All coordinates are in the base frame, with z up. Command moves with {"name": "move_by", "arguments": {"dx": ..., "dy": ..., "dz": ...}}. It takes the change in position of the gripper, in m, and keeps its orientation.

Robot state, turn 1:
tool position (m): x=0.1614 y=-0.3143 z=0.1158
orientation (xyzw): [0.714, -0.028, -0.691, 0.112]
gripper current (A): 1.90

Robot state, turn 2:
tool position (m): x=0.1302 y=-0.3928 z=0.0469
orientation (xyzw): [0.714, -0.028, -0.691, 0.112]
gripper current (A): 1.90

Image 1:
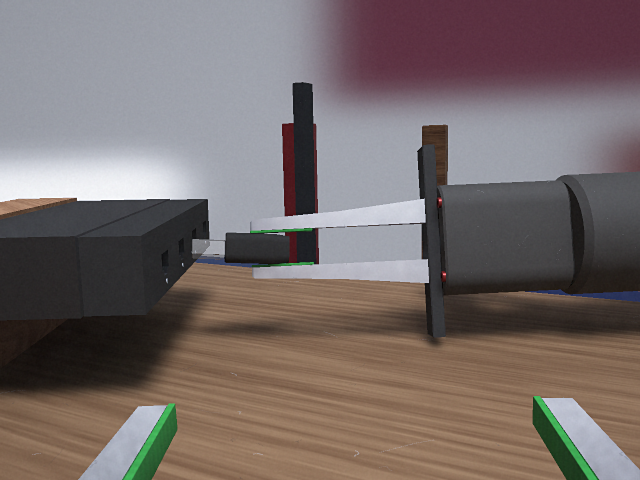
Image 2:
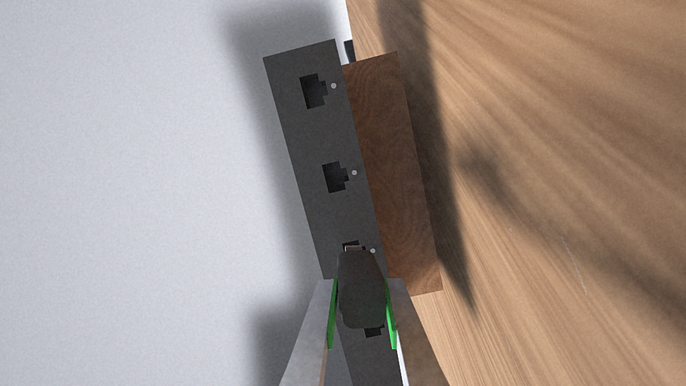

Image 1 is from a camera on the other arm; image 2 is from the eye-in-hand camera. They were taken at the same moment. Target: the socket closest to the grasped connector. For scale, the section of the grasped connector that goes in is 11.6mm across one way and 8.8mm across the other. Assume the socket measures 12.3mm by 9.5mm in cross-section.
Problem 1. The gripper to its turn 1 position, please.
{"name": "move_by", "arguments": {"dx": 0.0312, "dy": 0.0785, "dz": 0.0689}}
